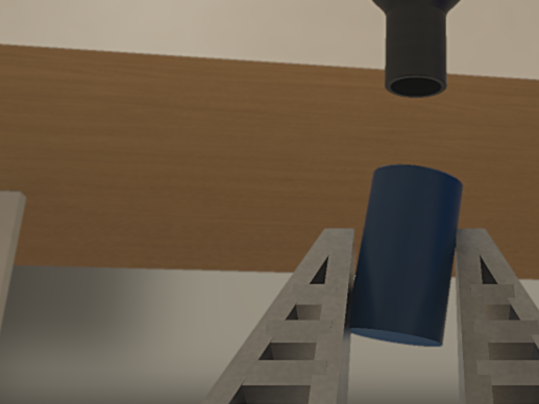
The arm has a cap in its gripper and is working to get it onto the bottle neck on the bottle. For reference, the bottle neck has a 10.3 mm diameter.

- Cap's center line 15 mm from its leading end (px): (404, 271)
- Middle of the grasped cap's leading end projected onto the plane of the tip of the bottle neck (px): (418, 95)
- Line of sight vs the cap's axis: 73.7 degrees
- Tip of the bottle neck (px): (415, 87)
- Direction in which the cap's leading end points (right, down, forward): [0.15, -0.90, 0.42]
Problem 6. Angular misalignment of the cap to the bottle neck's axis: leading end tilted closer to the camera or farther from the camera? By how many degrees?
0.9 degrees farther
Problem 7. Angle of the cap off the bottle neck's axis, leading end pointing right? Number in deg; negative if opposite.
8.4
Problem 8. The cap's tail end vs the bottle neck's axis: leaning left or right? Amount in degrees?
8.4 degrees left
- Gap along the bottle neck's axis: 14.4 mm
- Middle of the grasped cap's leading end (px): (418, 178)
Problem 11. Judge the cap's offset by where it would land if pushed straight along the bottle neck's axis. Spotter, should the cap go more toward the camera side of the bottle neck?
Yes
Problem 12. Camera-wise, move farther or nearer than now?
Nearer
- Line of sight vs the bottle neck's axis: 68.2 degrees
